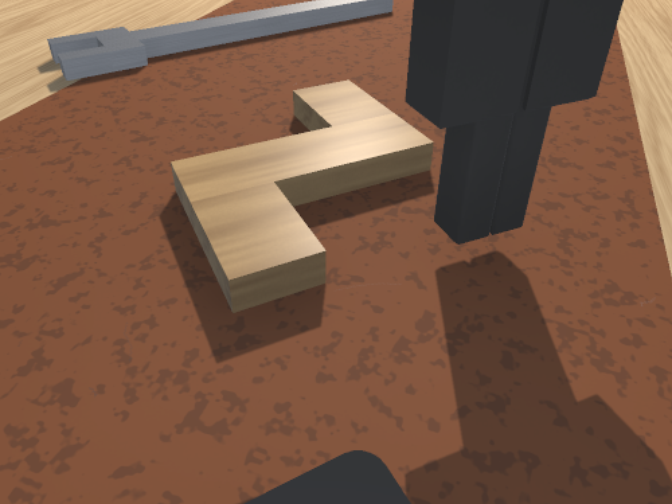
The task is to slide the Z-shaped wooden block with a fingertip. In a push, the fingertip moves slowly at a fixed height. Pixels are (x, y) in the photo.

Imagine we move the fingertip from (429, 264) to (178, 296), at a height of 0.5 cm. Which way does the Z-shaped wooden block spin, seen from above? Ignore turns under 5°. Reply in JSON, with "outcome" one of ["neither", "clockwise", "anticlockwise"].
{"outcome": "clockwise"}
